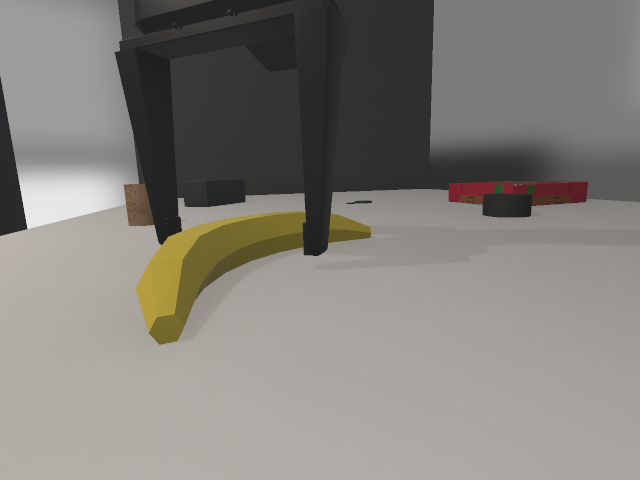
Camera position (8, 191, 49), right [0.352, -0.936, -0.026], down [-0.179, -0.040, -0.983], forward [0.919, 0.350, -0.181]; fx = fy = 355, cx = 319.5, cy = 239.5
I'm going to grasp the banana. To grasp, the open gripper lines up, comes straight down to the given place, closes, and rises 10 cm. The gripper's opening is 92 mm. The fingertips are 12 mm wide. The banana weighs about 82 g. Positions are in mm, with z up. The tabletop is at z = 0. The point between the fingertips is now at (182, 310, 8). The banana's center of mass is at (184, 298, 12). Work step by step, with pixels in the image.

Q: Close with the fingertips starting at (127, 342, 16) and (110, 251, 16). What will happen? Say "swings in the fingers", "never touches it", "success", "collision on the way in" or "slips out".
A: Open fingertips: (112, 250) and (263, 274)
Their height above the table: 16 mm
Way in: clear.
The fingers overlap it by 7 mm from their tips.
They meet a corner or a slope.
That's too steep for friction to hold.
Answer: slips out
